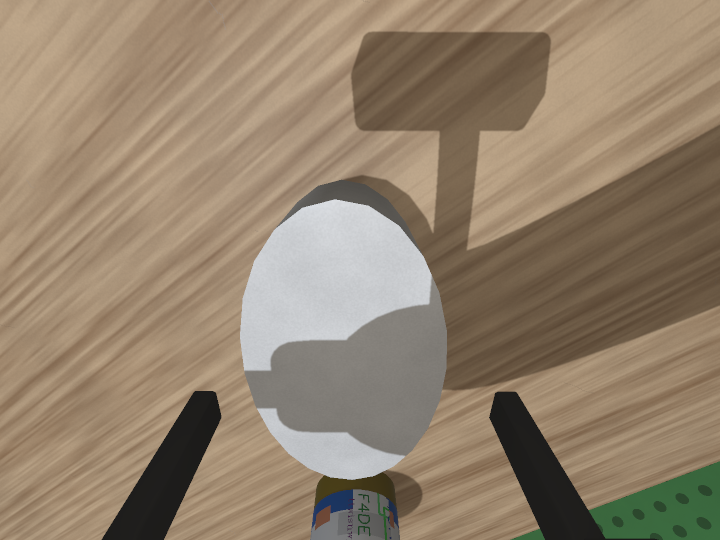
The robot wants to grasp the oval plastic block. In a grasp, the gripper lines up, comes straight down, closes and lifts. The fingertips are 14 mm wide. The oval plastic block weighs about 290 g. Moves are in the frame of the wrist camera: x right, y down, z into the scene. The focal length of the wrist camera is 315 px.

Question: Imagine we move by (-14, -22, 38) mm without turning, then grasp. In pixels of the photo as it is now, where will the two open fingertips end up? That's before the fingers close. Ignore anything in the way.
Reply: (225, 327) and (431, 328)

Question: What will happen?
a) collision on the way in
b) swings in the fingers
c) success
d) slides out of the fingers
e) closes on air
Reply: c
